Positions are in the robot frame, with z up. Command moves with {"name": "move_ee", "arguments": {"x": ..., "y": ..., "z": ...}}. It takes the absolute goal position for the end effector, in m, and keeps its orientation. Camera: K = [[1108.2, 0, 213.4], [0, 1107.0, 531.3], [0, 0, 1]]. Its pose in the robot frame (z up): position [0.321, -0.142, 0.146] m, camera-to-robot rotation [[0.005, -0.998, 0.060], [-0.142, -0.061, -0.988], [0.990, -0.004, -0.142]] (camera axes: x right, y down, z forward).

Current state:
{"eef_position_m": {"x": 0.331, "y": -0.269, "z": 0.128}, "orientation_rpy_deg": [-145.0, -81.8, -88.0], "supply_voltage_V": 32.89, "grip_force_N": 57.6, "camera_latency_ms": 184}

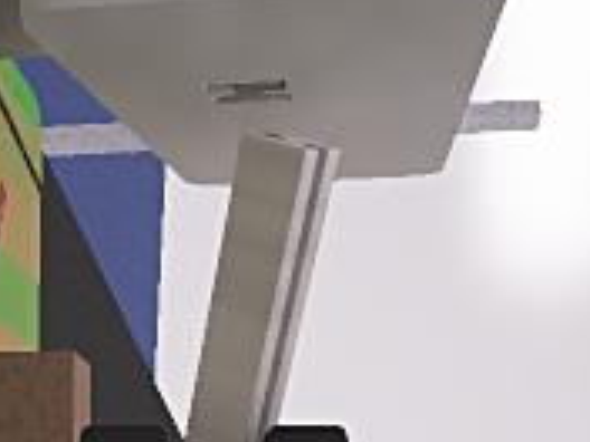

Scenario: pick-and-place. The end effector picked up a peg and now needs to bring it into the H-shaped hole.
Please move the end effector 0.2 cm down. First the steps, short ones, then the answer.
Now at {"x": 0.331, "y": -0.269, "z": 0.128}
Move by {"x": 0.000, "y": 0.000, "z": -0.002}
x: 0.331 + 0.000 = 0.331
y: -0.269 + 0.000 = -0.269
z: 0.128 - 0.002 = 0.126
=> {"name": "move_ee", "arguments": {"x": 0.331, "y": -0.269, "z": 0.126}}
